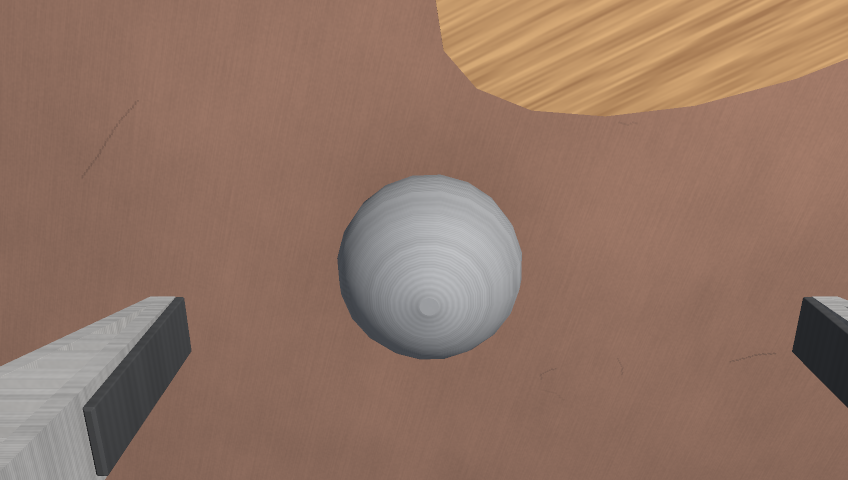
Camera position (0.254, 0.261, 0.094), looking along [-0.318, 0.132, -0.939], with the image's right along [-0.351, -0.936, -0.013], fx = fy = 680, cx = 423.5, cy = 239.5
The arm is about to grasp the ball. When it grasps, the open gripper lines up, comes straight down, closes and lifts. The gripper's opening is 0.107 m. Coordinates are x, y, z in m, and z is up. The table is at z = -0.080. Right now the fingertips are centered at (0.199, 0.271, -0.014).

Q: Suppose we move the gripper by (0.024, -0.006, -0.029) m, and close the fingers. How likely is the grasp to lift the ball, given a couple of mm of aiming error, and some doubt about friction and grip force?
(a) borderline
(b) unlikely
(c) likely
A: b
